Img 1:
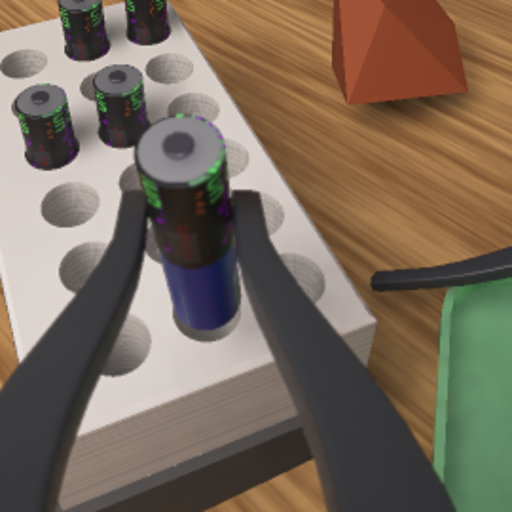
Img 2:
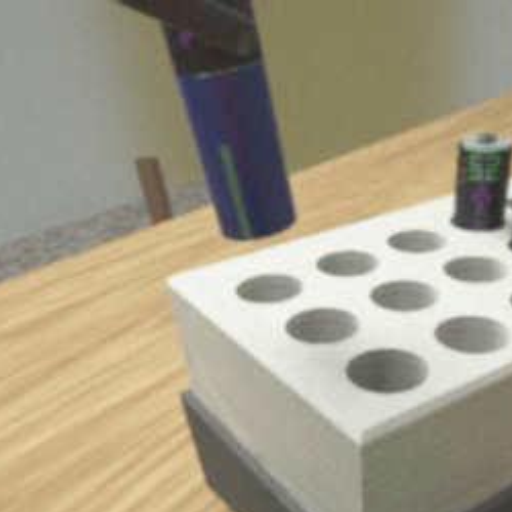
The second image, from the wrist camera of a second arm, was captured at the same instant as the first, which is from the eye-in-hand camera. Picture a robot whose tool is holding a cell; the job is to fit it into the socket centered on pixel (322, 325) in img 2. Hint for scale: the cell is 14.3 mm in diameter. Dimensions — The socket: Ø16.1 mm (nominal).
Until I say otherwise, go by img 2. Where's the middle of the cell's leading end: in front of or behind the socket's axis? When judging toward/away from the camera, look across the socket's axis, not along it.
In front

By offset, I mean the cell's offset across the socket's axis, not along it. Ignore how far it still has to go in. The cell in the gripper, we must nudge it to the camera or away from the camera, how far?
Away from the camera, 1.9 mm.

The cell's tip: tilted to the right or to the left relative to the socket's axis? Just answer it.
Right

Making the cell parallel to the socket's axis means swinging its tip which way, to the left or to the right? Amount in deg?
Left, 7 deg

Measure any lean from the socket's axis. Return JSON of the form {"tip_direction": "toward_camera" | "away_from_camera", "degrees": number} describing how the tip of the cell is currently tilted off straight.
{"tip_direction": "toward_camera", "degrees": 3}

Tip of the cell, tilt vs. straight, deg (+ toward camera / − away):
3°
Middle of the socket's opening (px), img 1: (206, 310)
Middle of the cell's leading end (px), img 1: (206, 297)
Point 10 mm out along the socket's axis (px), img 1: (205, 286)
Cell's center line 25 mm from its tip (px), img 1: (194, 233)
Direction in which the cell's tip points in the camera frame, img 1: [0.11, 0.67, 0.73]
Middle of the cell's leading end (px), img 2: (260, 227)
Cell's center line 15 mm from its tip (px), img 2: (237, 137)
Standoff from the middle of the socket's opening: 2.15 cm
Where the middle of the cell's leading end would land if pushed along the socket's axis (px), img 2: (273, 333)
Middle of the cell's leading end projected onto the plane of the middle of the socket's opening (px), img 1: (209, 352)

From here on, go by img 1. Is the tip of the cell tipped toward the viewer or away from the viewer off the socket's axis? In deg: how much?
Away, 7 deg

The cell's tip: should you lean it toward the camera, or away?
toward

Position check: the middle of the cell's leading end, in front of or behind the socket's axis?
In front

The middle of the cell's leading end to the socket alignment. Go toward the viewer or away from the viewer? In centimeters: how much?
Away, 1.05 cm
